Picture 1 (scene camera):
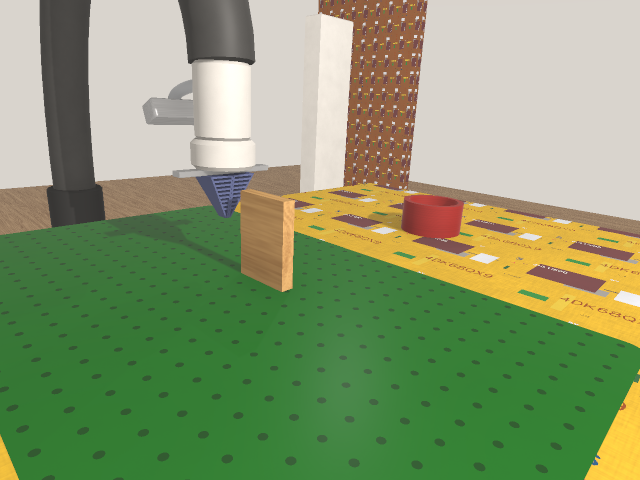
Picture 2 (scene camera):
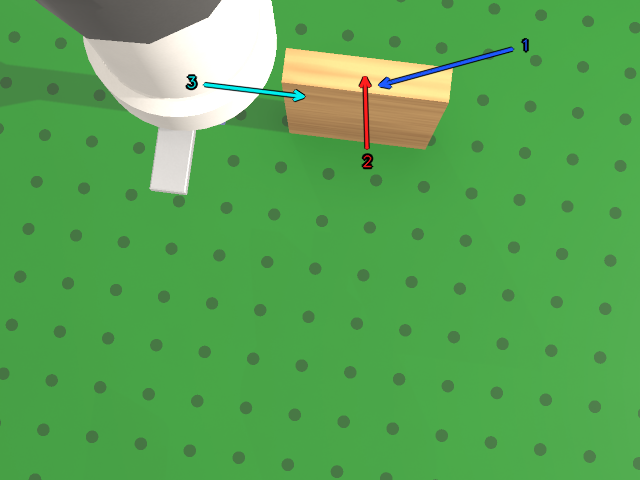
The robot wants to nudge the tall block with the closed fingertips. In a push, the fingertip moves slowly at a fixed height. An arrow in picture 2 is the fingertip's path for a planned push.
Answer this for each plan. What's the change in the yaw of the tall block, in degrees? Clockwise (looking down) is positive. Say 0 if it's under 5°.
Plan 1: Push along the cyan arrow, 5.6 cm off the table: 0
